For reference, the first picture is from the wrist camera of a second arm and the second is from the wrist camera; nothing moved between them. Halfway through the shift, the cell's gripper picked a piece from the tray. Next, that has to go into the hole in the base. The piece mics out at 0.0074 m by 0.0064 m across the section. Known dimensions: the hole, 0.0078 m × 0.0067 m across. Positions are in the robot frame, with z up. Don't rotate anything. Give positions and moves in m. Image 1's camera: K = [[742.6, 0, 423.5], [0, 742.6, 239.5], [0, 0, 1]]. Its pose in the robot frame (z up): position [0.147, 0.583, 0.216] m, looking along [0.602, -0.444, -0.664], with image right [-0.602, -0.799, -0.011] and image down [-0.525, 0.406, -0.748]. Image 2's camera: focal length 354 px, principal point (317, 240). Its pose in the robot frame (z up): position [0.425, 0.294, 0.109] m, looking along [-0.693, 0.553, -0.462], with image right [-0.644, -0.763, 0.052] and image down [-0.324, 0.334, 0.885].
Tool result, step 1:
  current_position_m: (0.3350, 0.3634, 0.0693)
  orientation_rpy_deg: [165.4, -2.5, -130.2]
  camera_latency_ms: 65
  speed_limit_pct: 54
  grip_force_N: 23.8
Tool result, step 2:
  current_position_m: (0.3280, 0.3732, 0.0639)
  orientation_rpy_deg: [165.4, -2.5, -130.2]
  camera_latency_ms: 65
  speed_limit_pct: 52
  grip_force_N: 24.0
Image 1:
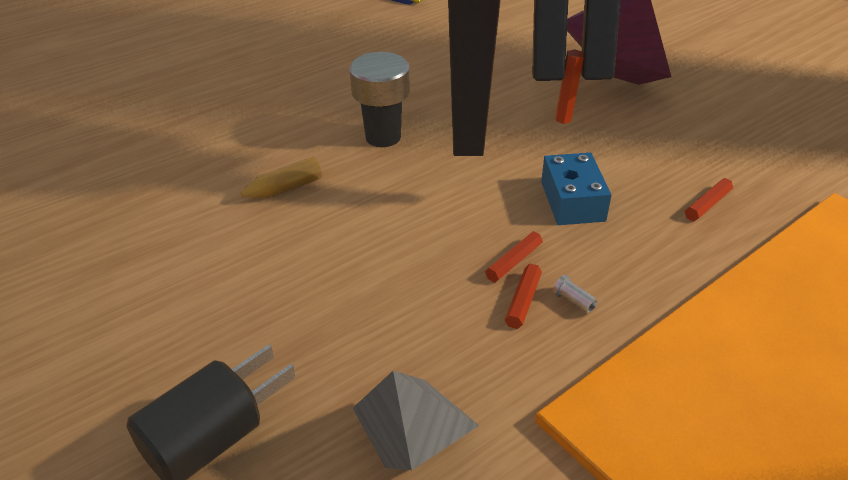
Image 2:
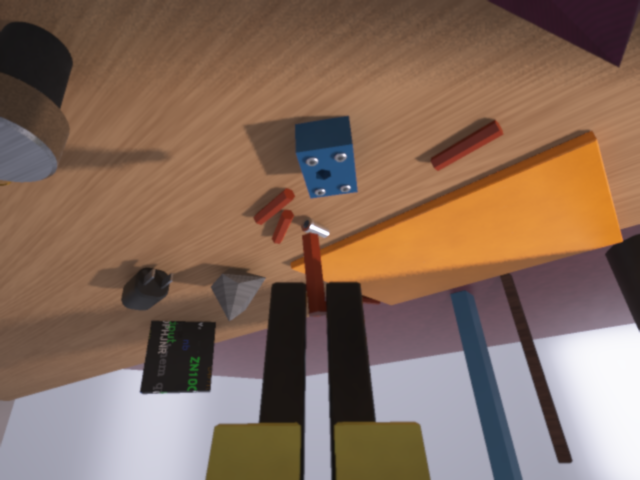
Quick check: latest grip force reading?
24.0 N
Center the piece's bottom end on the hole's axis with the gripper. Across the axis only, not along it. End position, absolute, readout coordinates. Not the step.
(0.3241, 0.3675, 0.0639)
